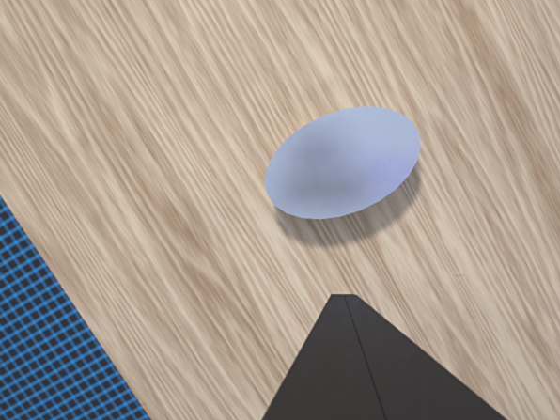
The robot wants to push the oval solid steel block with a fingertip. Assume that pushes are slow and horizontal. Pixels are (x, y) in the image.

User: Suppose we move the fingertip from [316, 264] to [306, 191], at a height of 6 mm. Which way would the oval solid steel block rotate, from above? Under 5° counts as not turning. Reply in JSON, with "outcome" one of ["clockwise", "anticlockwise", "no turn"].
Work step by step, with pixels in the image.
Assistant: In the image, it goes mostly up.
The center of mass is at [340, 163].
The push's line passes left of the center of mass.
Pushing up, left of the center of mass, turns it clockwise.
Answer: {"outcome": "clockwise"}
